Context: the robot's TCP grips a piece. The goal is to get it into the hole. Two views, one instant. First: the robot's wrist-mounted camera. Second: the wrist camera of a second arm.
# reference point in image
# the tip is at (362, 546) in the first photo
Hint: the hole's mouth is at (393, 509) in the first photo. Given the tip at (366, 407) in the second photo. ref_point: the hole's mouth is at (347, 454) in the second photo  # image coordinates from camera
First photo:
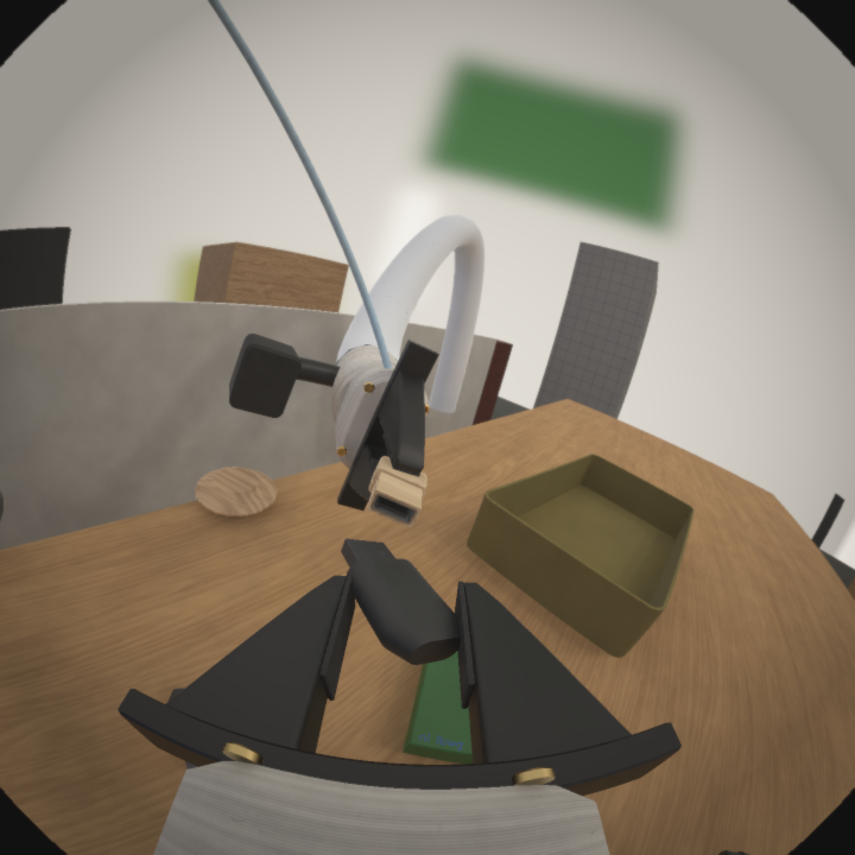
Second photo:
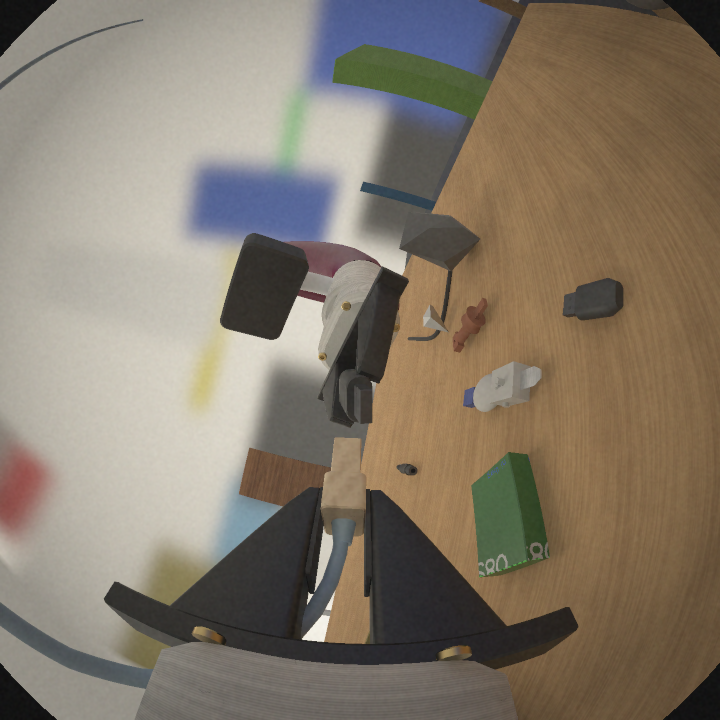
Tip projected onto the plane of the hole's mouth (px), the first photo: (371, 515)
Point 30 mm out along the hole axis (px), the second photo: (351, 393)
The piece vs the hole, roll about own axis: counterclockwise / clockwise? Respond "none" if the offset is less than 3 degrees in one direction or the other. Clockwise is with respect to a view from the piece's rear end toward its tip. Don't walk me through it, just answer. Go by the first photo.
none
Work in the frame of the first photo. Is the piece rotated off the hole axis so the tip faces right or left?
Left
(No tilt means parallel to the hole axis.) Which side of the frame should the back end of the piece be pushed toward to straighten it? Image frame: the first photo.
Left
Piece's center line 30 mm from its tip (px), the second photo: (351, 390)
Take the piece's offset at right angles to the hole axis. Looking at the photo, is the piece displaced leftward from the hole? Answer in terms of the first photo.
Yes
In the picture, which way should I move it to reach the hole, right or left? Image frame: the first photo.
right
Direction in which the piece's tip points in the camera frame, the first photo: [-0.50, -0.28, 0.82]
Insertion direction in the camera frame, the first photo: [0.01, -0.30, 0.95]
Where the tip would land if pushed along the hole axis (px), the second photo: (366, 443)
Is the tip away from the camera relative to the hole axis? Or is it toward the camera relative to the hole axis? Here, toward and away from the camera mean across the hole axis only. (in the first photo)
Away
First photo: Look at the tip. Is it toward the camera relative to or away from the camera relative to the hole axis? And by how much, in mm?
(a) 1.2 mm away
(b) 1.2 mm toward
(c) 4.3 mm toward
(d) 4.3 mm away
d
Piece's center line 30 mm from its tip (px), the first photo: (414, 622)
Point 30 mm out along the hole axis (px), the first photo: (382, 573)
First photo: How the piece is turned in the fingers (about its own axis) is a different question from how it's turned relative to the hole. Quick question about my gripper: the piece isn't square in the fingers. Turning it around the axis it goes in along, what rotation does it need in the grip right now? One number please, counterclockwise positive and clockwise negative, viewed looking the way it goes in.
22°
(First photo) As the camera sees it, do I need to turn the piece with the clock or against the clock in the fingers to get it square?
against
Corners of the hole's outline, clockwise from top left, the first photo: (378, 495), (415, 511), (408, 523), (372, 507)
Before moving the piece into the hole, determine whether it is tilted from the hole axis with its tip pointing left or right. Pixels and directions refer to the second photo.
Right
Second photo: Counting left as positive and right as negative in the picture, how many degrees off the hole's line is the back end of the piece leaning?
11°
